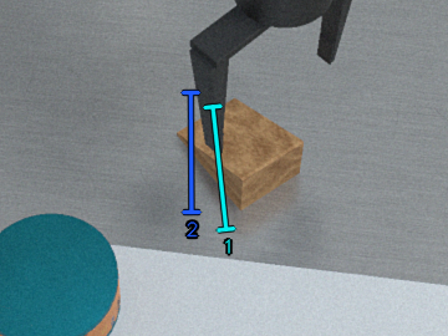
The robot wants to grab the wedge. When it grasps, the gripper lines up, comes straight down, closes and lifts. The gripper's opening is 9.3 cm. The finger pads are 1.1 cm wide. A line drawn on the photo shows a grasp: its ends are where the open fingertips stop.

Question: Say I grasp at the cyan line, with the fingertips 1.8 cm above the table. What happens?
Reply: It slips out of the fingers as they lift.
